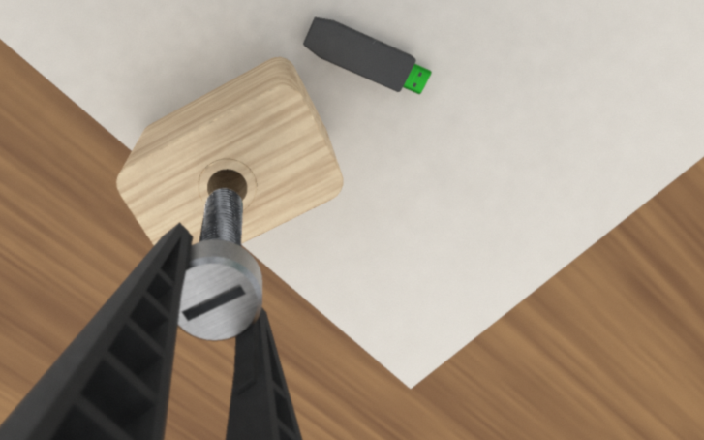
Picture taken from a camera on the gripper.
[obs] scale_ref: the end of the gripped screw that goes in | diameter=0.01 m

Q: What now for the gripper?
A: It's lined up and straight, so guide it straight in.
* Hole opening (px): [227, 188]
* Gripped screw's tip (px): [224, 205]
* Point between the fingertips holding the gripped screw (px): [215, 274]
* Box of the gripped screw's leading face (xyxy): [206, 187, 242, 221]
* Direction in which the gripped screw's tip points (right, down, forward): [0.00, -0.42, 0.91]
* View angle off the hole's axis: 20°

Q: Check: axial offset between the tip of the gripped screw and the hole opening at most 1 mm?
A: No
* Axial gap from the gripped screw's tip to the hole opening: 12.0 mm
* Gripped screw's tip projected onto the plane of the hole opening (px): [226, 189]
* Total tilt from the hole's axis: 1°
